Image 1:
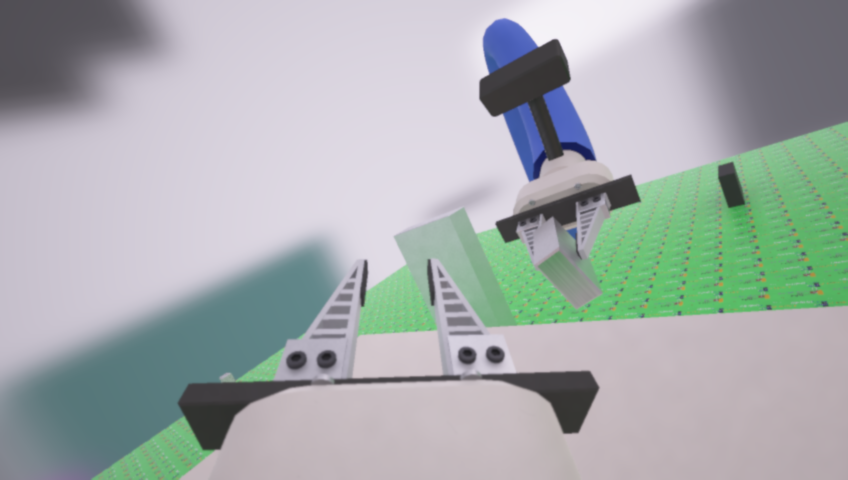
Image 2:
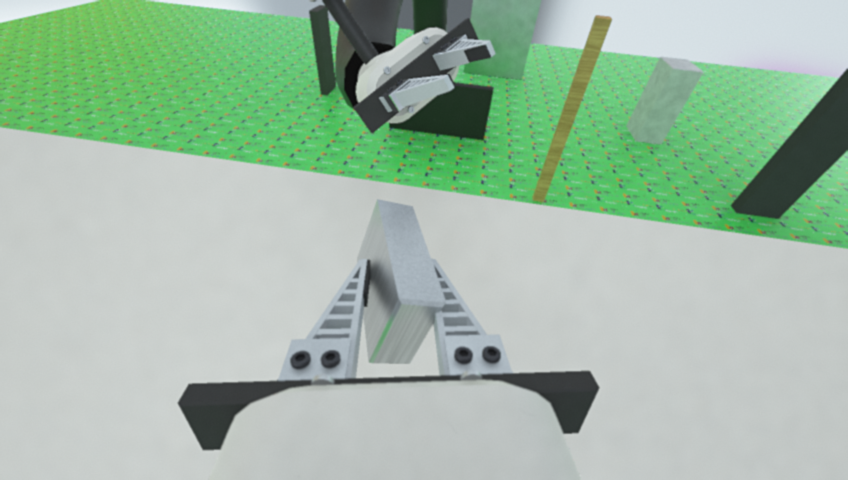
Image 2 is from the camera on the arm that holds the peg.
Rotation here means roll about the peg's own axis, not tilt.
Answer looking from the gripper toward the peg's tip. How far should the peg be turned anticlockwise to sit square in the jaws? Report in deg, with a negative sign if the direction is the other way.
18.7
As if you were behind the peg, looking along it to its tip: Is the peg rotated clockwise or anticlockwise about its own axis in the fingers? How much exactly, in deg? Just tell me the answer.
clockwise, 18.7°
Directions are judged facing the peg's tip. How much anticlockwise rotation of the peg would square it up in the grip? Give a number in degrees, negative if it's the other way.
-18.7
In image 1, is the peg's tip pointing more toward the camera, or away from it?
toward
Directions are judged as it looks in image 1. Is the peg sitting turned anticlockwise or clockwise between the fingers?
anticlockwise
